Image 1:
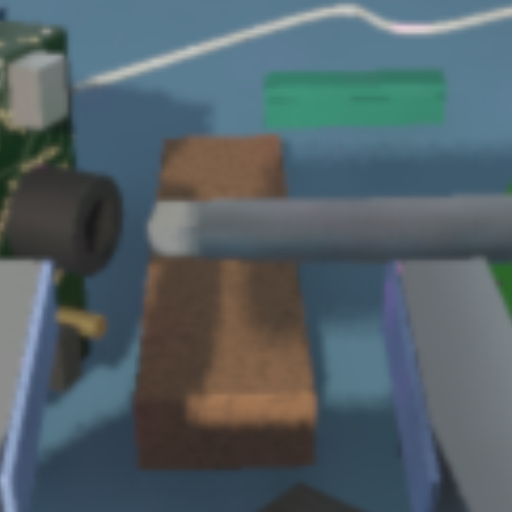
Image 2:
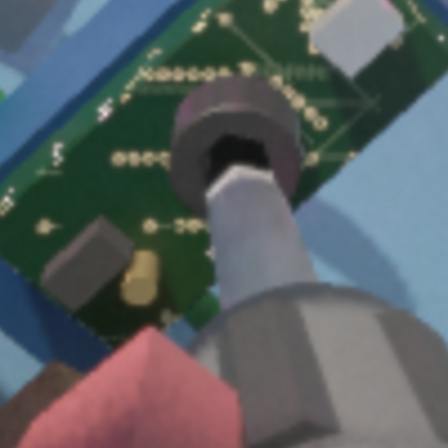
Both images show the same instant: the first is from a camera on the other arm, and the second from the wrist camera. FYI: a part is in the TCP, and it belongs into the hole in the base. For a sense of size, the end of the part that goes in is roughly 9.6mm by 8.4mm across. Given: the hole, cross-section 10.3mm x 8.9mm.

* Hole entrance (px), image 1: [99, 226]
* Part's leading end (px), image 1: [162, 229]
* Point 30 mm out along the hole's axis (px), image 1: [266, 256]
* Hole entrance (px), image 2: [235, 167]
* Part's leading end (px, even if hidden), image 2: [244, 200]
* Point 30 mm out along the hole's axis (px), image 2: [229, 267]
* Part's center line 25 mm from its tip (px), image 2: [256, 243]
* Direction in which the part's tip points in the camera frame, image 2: [-0.24, -0.08, 0.97]
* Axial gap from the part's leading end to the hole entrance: 11.4 mm
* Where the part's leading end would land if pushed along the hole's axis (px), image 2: [245, 165]
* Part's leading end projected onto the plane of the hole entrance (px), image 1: [101, 218]

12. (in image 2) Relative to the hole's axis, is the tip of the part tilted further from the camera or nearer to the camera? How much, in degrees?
13° further

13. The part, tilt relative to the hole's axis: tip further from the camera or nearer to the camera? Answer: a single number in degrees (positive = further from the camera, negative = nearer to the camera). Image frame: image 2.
13

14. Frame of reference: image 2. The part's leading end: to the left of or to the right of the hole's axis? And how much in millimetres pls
1.4 mm right

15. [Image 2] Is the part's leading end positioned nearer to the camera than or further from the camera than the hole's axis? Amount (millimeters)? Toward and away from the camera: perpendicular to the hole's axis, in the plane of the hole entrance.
0.3 mm nearer

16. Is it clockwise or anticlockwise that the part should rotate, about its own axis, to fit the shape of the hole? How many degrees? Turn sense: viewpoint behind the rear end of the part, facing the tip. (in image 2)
0°

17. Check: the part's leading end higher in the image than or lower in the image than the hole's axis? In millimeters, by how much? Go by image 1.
1.4 mm higher
